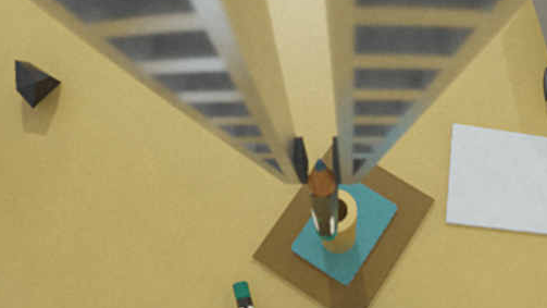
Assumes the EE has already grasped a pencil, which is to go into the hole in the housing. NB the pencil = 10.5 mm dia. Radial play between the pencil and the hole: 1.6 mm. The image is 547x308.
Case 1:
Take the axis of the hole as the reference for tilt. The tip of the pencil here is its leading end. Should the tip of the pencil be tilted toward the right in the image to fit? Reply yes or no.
yes

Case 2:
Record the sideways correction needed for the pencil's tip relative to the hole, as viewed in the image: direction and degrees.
Right, 2°

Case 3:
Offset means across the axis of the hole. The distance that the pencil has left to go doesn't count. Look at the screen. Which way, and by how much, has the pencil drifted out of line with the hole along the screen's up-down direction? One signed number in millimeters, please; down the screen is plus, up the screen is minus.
+11 mm

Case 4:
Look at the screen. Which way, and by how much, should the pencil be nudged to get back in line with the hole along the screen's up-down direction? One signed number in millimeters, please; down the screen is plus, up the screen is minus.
-11 mm

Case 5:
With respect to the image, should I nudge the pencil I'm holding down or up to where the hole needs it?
up

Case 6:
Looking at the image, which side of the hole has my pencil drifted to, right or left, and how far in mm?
Left, 3 mm

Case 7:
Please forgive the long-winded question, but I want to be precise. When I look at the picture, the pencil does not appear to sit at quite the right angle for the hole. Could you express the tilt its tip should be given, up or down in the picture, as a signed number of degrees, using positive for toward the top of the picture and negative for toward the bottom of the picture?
-2°
